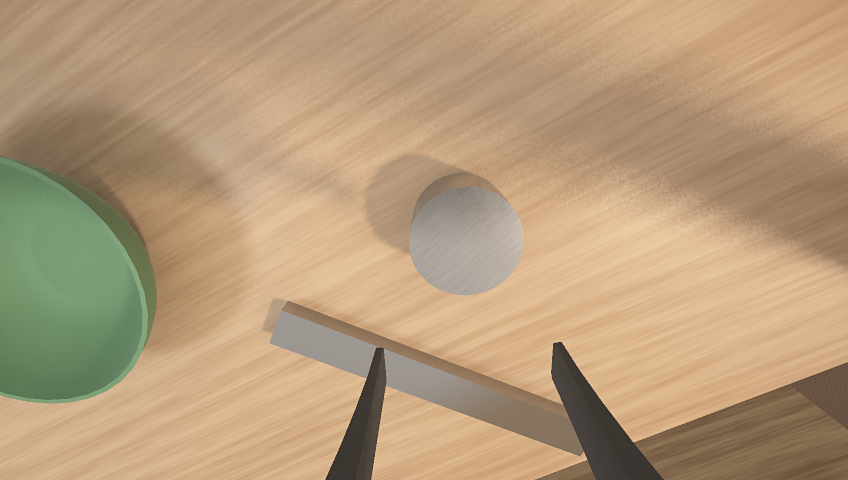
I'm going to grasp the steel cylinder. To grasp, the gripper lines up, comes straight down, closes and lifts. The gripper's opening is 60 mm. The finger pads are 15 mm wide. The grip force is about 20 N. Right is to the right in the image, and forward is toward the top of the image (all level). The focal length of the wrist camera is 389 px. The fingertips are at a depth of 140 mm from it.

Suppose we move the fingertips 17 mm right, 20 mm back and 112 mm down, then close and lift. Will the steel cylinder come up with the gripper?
No.
